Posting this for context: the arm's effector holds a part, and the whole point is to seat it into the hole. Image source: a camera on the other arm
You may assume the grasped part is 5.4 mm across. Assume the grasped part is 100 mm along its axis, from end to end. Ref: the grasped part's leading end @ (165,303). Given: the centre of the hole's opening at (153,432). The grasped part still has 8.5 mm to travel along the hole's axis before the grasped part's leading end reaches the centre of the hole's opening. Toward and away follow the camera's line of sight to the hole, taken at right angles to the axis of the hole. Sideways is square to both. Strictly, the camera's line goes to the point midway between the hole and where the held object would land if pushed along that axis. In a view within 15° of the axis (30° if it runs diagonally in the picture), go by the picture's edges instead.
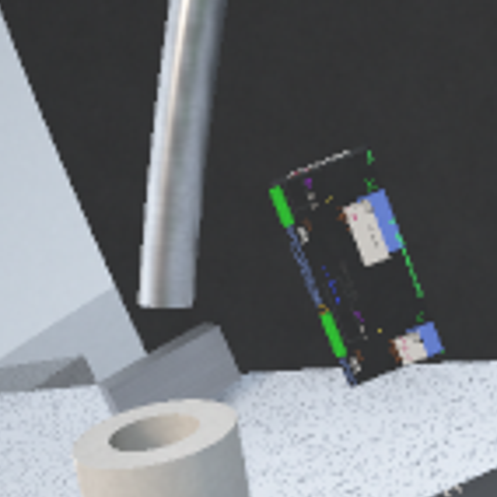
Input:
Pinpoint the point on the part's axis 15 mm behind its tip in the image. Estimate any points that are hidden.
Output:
(179,149)
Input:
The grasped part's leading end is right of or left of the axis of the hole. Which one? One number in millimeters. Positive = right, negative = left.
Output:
3.2
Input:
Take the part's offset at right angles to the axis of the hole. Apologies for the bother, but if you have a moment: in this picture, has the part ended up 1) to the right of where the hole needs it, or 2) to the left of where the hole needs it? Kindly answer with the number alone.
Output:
1
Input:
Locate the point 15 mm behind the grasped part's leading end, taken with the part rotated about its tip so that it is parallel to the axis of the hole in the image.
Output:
(145,152)
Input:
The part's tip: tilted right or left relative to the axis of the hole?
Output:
Left
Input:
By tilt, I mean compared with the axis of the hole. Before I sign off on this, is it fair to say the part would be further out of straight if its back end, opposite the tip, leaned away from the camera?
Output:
Yes
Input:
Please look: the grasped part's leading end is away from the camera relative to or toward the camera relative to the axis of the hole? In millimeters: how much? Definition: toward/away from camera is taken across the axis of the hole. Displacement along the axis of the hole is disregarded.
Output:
11.9 mm away
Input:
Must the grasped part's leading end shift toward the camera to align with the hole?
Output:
Yes
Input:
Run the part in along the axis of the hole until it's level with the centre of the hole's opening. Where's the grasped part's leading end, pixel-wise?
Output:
(179,384)
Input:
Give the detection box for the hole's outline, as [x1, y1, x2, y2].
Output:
[108, 413, 199, 451]
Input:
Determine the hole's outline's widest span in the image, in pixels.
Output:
92
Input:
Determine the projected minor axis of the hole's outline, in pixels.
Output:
32
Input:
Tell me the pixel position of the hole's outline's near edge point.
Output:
(156,448)
